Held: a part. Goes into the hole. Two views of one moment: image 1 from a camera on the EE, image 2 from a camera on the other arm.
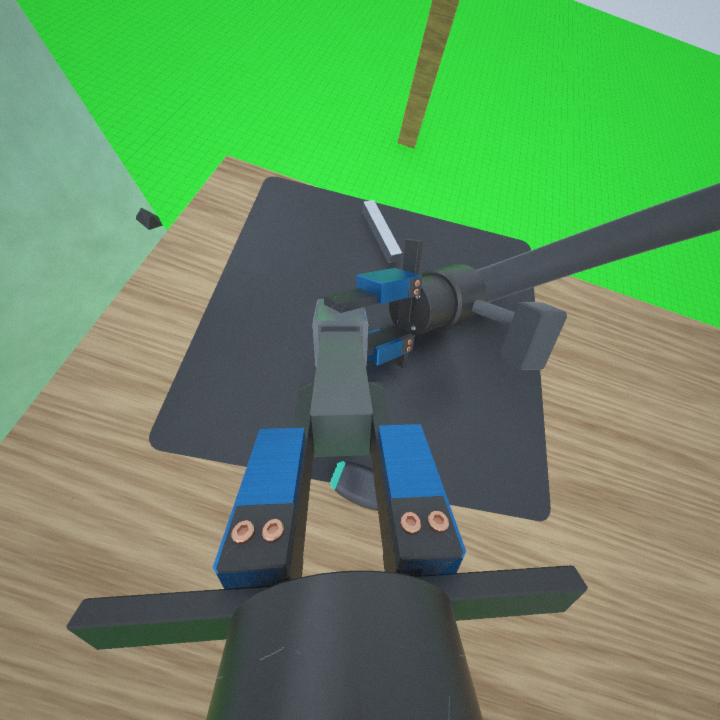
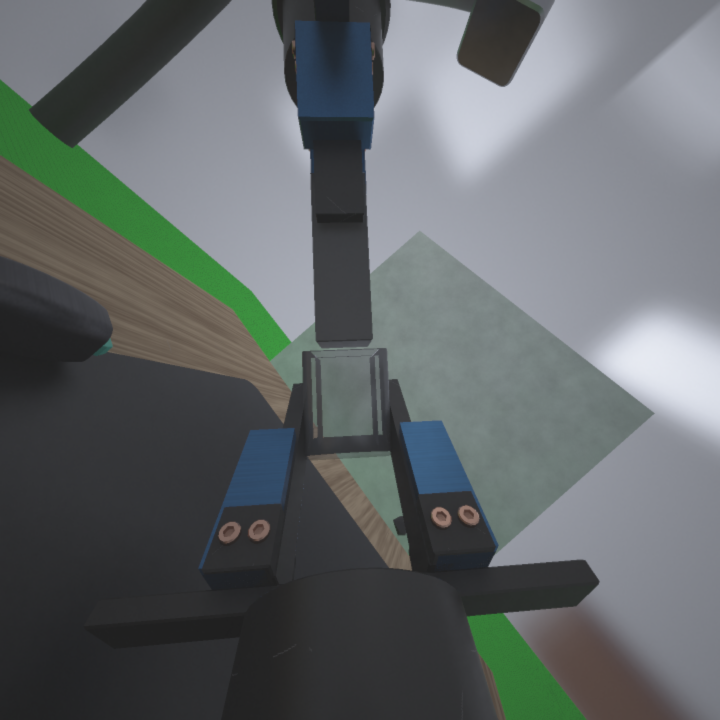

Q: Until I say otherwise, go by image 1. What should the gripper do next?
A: It's lined up and straight, so push it straight in.
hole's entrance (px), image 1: [340, 345]
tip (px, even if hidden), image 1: [340, 348]
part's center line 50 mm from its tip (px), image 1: [341, 388]
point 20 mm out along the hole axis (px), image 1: [340, 358]
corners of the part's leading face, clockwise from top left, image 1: [321, 332], [359, 331], [358, 363], [323, 364]
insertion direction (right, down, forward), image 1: [-0.07, -0.51, 0.86]
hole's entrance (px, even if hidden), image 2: [344, 353]
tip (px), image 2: [344, 344]
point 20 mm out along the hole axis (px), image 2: [343, 317]
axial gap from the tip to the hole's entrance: 4.9 mm
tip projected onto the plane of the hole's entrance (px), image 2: [344, 353]
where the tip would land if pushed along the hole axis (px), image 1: [340, 345]
